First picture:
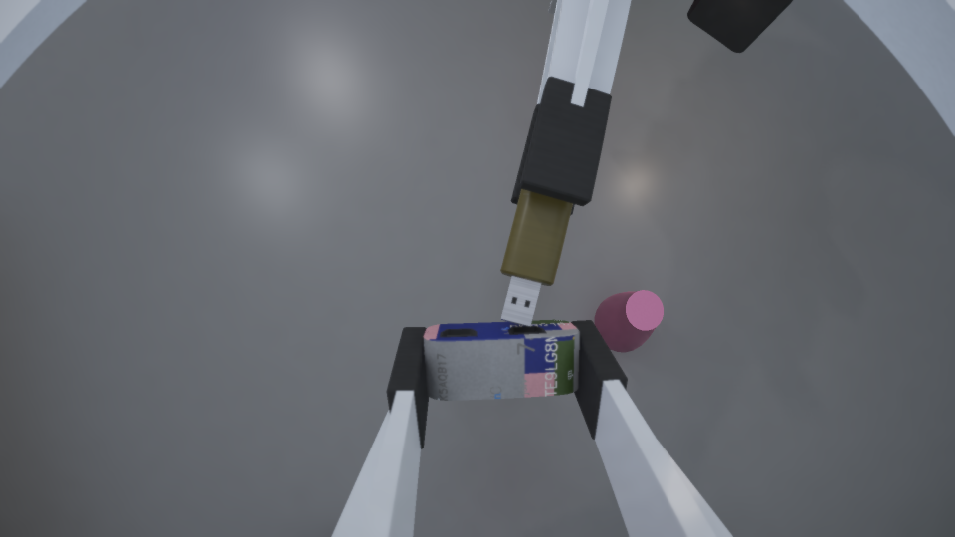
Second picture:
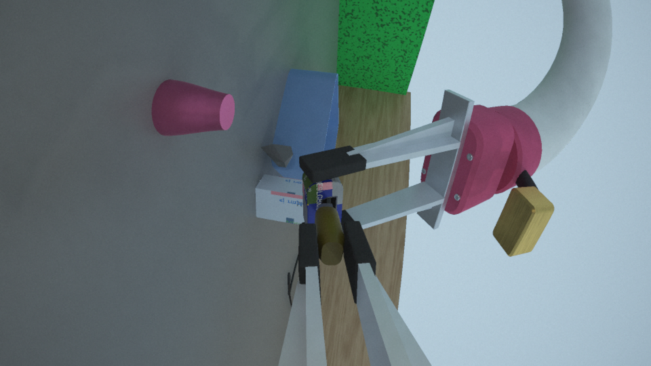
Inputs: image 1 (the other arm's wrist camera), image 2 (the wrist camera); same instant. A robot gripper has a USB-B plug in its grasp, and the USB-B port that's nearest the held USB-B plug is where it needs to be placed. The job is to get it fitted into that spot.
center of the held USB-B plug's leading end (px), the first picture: (515, 323)
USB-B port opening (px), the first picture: (526, 330)
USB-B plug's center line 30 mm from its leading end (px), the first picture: (542, 216)
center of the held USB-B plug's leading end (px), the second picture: (324, 210)
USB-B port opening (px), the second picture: (329, 203)
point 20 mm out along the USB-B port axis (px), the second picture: (338, 229)
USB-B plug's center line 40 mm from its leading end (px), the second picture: (331, 248)
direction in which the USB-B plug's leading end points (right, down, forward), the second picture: [-0.08, -0.30, 0.95]
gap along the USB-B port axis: 1.5 mm
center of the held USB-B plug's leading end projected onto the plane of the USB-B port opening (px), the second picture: (323, 208)
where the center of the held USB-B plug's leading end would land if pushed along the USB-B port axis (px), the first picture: (515, 328)

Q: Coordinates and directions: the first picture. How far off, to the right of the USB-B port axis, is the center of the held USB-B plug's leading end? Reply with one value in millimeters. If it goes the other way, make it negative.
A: -2.9

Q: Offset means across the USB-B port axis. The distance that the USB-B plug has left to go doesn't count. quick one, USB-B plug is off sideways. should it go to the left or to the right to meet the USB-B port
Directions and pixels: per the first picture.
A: to the right

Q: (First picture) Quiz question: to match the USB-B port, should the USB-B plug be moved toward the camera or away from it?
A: Toward it

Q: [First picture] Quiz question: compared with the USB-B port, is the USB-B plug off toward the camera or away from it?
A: Away from it

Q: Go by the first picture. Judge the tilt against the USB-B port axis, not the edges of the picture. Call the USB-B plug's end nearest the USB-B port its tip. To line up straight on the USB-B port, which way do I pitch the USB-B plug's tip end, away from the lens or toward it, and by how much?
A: Away from the lens, 11°

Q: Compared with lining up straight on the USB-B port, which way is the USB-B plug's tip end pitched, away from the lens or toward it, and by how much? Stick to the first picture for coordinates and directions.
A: Toward the lens, 11°
